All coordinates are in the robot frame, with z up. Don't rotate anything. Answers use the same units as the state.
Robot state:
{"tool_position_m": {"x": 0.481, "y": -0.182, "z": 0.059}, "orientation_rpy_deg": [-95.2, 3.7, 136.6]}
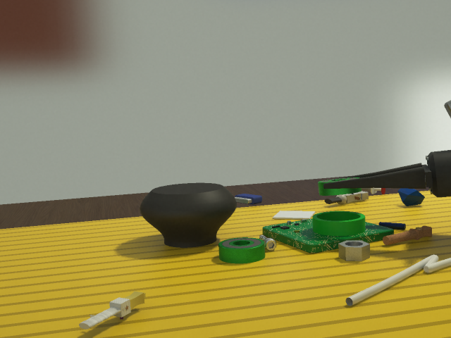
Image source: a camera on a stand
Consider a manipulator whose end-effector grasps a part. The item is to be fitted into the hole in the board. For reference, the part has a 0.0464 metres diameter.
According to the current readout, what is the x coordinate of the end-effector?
0.481
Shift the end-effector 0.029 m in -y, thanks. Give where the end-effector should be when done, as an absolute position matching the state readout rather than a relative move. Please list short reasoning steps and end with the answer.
Now at {"x": 0.481, "y": -0.182, "z": 0.059}
Move by {"x": 0.000, "y": -0.029, "z": 0.000}
x: 0.481 + 0.000 = 0.481
y: -0.182 - 0.029 = -0.211
z: 0.059 + 0.000 = 0.059
Final answer: {"x": 0.481, "y": -0.211, "z": 0.059}
